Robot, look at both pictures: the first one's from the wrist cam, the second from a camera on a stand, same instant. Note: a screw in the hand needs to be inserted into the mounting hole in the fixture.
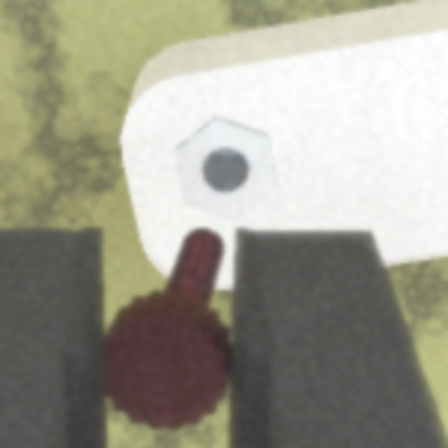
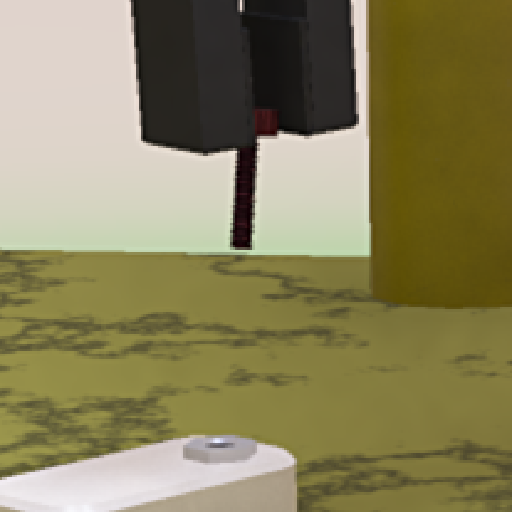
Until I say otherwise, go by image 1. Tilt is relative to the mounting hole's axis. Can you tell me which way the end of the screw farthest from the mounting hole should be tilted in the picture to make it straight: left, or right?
Right

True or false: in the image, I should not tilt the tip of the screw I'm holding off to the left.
False

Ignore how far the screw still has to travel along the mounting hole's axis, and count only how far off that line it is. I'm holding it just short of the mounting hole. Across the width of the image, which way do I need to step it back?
To the right.

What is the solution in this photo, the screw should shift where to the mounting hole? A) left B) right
B

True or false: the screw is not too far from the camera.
True

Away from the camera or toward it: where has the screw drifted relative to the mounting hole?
Toward it

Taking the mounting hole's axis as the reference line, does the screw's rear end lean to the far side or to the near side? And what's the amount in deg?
1 degree to the far side
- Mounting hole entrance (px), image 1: (225, 172)
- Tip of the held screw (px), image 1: (203, 246)
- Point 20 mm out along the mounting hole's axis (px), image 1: (222, 229)
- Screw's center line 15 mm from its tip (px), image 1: (182, 310)
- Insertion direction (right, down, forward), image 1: [0.04, -0.44, 0.89]
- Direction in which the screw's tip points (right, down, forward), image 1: [0.15, -0.44, 0.88]
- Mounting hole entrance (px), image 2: (219, 443)
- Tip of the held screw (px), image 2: (240, 248)
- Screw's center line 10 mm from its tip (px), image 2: (244, 197)
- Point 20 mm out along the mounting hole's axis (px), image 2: (217, 346)
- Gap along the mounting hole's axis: 41 mm
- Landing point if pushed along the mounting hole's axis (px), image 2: (245, 448)
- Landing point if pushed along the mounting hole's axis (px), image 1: (213, 124)

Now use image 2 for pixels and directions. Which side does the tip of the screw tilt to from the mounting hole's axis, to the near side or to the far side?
Near side

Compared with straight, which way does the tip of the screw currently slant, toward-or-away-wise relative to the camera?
Toward the camera
